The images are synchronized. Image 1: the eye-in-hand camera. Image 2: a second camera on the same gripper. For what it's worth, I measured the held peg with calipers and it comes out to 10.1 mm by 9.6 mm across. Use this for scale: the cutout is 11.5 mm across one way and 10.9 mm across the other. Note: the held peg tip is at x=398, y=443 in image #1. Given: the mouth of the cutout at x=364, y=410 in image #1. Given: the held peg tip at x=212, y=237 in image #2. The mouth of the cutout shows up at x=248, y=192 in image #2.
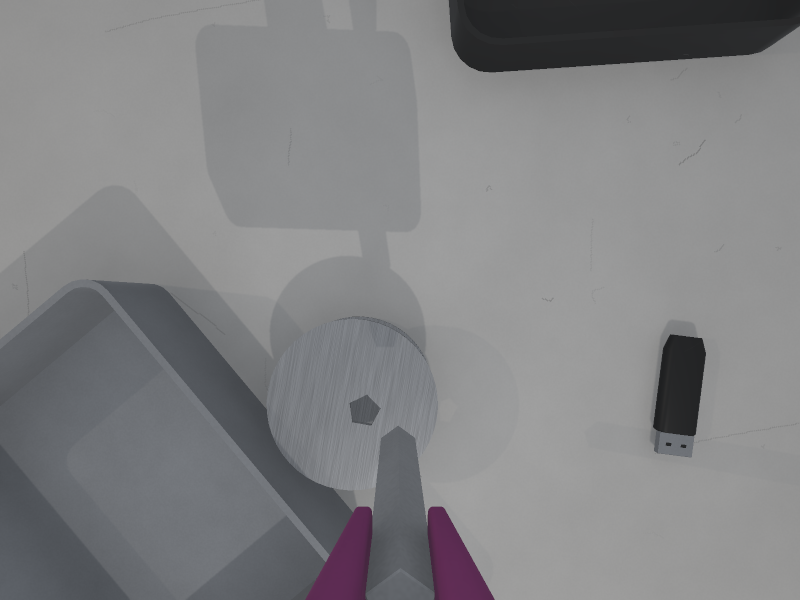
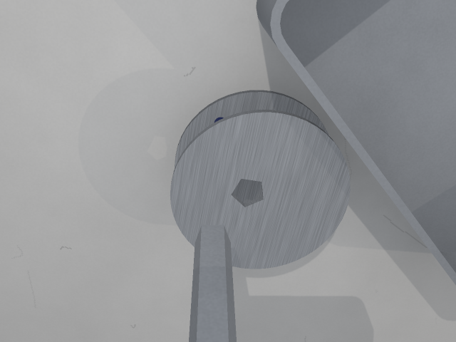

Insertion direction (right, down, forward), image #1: [0.00, 0.00, 1.00]
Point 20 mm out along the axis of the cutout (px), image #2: x=253, y=225
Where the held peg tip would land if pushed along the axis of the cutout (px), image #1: x=398, y=416
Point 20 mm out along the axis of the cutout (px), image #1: x=358, y=427
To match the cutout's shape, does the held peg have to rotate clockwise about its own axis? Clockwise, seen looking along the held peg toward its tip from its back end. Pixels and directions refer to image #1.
Yes
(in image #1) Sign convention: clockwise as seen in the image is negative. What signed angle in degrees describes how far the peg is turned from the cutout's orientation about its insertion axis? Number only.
10
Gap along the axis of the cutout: 2.9 cm
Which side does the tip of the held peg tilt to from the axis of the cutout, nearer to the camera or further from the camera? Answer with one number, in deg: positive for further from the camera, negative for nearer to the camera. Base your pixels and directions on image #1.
0
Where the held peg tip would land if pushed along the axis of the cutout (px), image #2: x=212, y=187
